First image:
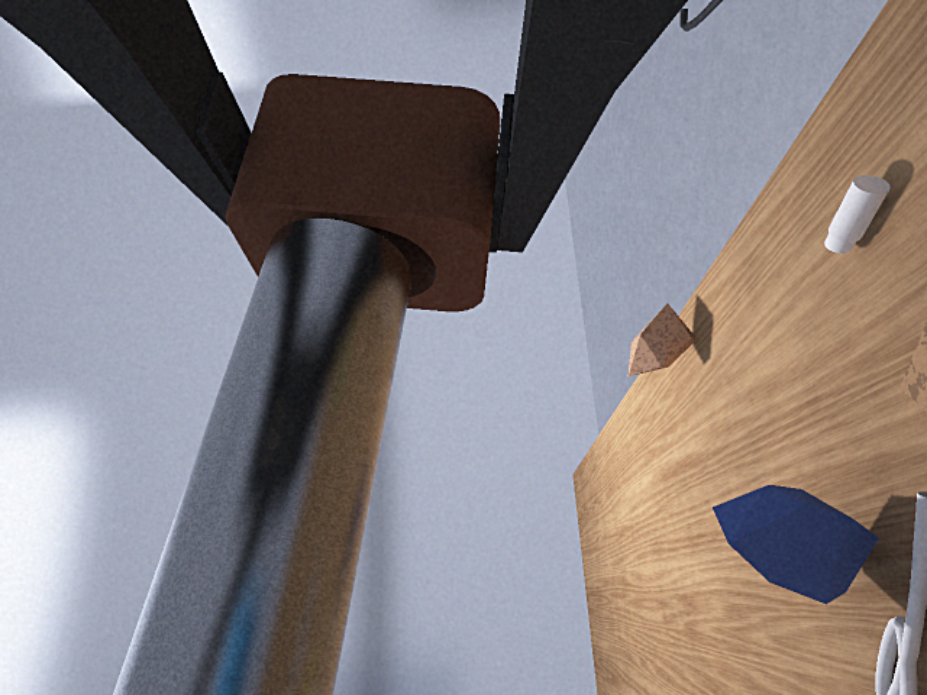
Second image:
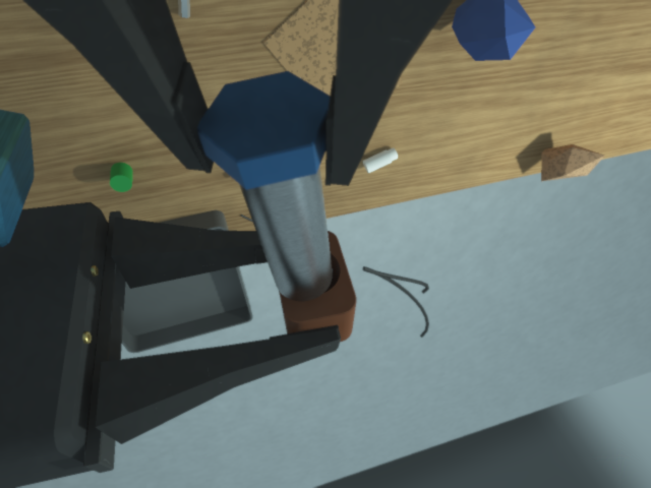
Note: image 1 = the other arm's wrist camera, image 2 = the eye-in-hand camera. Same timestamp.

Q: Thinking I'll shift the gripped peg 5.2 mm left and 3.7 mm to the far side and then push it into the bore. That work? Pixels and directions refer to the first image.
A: Not yet. That move goes the wrong way. Tilt the gripped peg's tail end 2.4° right and 4.4° to the far side, pivoting on its leading end. Move the gripped peg 5.2 mm right and 3.7 mm to the far side. Then push it straight in.
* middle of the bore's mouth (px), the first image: (368, 266)
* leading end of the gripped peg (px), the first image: (343, 259)
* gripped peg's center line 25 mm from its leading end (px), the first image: (314, 370)
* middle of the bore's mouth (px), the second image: (311, 270)
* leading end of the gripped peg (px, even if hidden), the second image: (303, 277)
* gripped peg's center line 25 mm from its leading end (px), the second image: (297, 249)
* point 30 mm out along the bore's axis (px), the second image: (310, 233)
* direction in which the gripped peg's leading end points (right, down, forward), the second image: [0.09, 0.55, 0.83]
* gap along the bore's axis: 1.9 mm
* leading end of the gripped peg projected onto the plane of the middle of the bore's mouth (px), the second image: (303, 279)
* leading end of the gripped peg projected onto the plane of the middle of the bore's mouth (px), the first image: (345, 251)
